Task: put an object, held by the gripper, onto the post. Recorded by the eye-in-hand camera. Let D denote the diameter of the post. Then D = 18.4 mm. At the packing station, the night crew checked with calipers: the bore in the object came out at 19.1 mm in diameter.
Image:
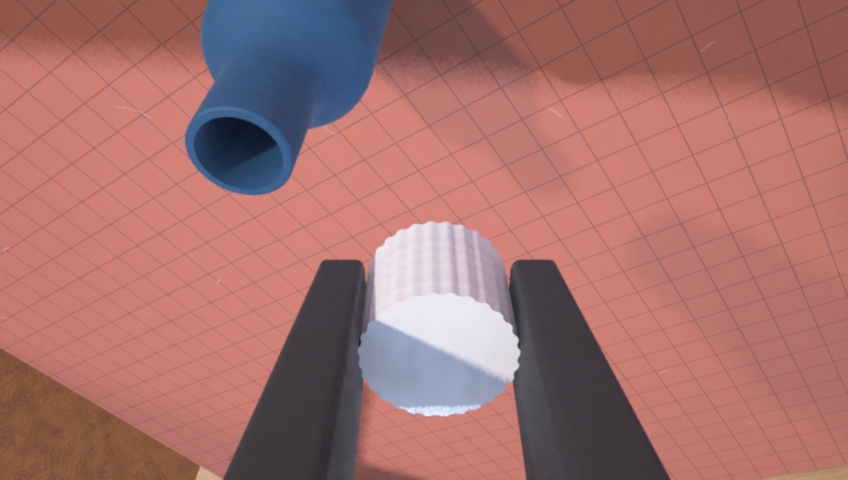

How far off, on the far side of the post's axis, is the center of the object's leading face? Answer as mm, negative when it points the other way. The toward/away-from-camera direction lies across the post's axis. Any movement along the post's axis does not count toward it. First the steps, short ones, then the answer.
Leading end at (436, 281), post at (238, 154)
Gap along the axis ≈ 12.2 mm
Pushed straight on, it lands at (441, 231)
Its miss has a component of 19.4 px away from the camera
Scale that way ≈ 4.29 px/mm
Offset = 19.4 / 4.29 = 4.5 mm
Answer: 4.5

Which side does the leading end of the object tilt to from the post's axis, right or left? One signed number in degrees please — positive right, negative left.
-1

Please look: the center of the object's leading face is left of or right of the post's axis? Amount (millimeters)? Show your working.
Leading end at (436, 281), post at (238, 154)
Gap along the axis ≈ 12.2 mm
Pushed straight on, it lands at (441, 231)
Its miss has a component of 215.4 px right
Scale that way ≈ 5.81 px/mm
Offset = 215.4 / 5.81 = 37.1 mm
Answer: right, 37.1 mm

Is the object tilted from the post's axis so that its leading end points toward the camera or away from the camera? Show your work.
If it were straight, the object would be seen about 48° from end-on
It's seen about 35° from end-on
Its tail end leans 48 - 35 = 13° toward the camera, so its leading end points away from the camera
Answer: away

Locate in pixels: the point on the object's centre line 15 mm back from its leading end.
(438, 340)

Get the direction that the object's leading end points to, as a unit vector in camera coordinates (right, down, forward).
[0.00, -0.52, 0.85]

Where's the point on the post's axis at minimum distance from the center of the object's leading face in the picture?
(215, 202)

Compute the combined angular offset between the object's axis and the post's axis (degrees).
14°
